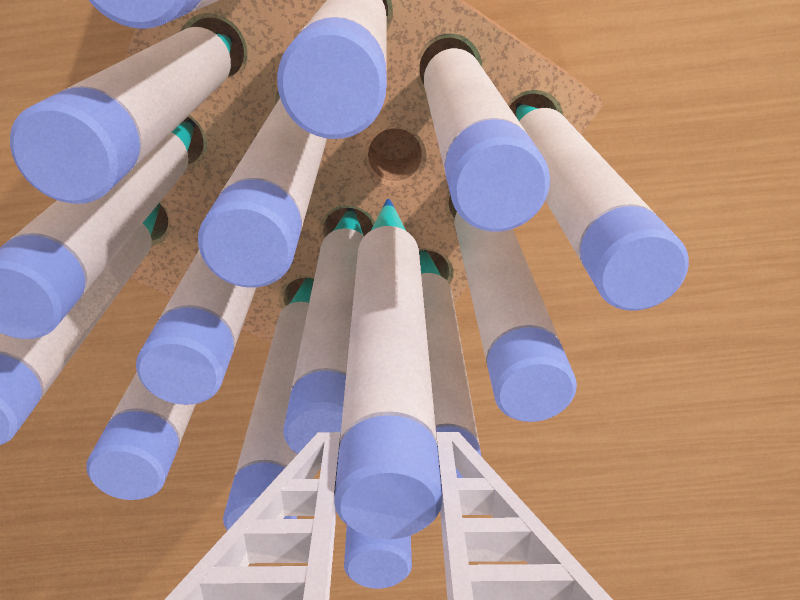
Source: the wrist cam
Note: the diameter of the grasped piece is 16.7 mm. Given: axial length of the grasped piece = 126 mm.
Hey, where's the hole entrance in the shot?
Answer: (395, 156)
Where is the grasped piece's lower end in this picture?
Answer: (388, 201)
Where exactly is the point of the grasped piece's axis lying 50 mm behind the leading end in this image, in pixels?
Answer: (388, 274)
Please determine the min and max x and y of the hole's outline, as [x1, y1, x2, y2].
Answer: [368, 129, 422, 182]
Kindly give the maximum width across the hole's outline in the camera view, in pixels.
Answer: 54 px
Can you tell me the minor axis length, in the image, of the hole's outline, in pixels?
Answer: 53 px
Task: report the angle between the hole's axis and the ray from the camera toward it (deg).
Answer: 18°
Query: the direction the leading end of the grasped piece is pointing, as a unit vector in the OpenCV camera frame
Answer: [-0.02, -0.51, 0.86]
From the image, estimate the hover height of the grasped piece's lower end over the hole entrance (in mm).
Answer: 9 mm
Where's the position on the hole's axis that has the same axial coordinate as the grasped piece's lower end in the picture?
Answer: (395, 165)
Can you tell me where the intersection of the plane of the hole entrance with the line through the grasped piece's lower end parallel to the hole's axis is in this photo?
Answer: (388, 191)
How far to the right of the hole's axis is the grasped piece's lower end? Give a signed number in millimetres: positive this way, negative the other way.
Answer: -2
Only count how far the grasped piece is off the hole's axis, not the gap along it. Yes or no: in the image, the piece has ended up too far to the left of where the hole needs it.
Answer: Yes
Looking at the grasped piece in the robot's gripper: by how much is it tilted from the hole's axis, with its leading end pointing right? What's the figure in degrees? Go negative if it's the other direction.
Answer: 0
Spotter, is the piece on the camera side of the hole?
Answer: No
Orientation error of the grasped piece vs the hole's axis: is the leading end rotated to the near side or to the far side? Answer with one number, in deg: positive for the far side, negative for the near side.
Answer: 0
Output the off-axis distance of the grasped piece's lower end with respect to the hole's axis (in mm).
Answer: 12 mm
